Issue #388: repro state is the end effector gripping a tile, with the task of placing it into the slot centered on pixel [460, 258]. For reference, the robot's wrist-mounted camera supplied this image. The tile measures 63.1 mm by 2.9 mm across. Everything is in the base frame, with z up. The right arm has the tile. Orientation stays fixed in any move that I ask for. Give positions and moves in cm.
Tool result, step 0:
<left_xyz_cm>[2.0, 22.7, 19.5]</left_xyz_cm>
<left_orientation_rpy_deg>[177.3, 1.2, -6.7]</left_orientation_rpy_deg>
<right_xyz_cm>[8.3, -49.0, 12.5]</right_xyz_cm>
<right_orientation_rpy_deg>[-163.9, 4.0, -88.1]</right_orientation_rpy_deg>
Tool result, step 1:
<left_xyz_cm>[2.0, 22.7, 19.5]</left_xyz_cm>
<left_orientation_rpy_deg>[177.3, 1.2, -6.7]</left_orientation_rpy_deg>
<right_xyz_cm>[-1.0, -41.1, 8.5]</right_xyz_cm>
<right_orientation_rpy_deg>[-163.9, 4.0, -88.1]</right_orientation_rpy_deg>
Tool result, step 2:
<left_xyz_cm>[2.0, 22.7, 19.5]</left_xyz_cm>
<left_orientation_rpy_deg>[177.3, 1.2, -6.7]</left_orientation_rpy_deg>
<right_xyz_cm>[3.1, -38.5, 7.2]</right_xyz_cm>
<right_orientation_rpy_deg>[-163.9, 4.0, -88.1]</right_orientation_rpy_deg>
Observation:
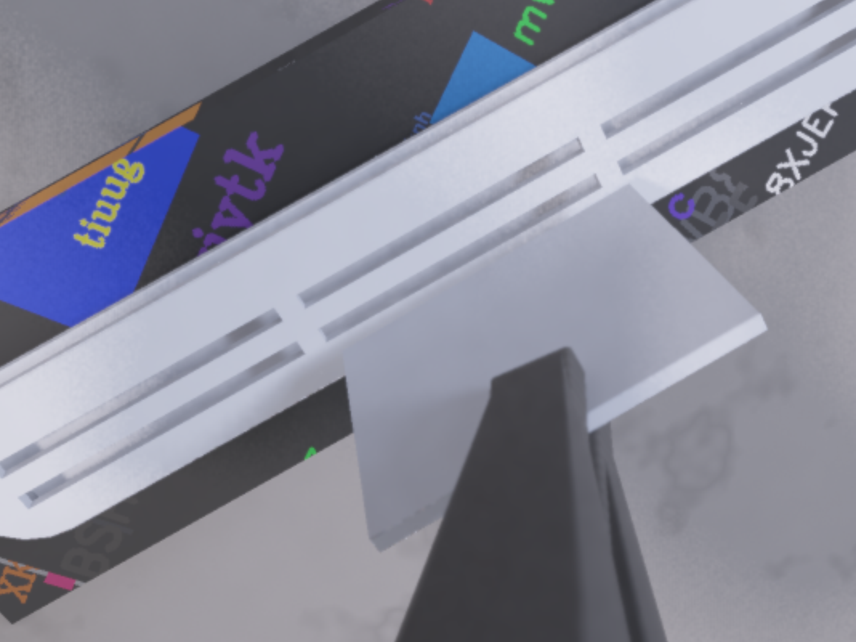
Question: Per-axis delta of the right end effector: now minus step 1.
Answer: [4.1, 2.6, -1.3]
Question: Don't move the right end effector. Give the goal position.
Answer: [3.1, -38.5, 7.2]
